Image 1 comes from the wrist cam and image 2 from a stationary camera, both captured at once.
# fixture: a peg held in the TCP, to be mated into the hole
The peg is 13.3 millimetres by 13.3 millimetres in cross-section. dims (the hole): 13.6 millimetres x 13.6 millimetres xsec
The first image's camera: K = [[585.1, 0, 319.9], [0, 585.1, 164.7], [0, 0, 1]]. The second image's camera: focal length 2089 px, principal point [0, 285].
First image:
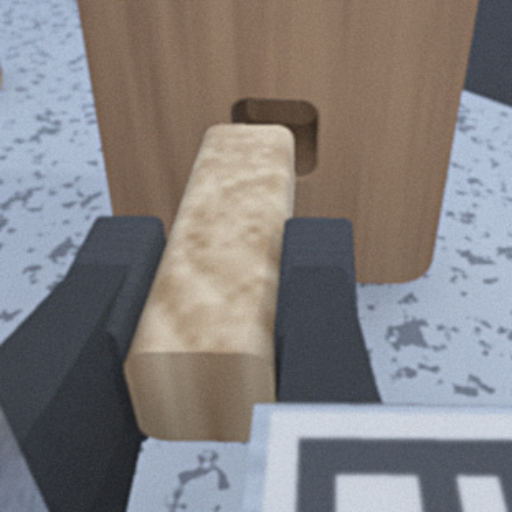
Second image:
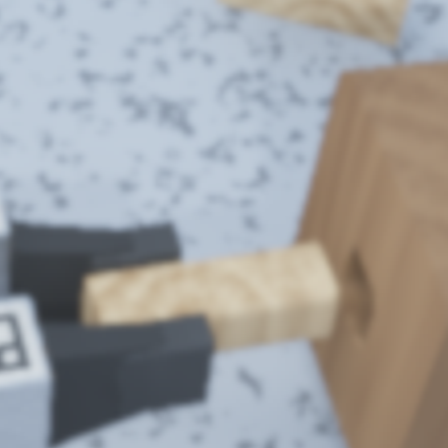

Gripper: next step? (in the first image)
Swing the peg's rear end 2° toward the camera, pivoting on its tip. Shift the peg 2.9 mm right and 1.9 mm toward the camera. Then guide it straight in.

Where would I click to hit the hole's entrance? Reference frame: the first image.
[274, 141]

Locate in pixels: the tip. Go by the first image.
[250, 163]

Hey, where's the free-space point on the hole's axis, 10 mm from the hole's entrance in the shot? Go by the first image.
[269, 173]

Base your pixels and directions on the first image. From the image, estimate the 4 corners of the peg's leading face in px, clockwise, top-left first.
[202, 124], [293, 125], [294, 199], [211, 198]

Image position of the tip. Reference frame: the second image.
[321, 289]

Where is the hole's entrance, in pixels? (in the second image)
[356, 295]

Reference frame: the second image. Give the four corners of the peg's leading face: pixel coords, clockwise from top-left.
[315, 236], [338, 293], [328, 342], [305, 285]

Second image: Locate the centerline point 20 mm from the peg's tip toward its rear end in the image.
[211, 306]

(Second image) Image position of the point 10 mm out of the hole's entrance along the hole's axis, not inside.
[301, 302]

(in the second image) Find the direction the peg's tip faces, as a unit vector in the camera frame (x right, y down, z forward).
[0.98, -0.15, 0.14]

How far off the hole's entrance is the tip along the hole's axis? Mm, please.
5.1 mm

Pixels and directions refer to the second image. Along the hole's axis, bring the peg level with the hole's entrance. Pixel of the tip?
[349, 286]

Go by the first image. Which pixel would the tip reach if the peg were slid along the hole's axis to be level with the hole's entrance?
[254, 147]
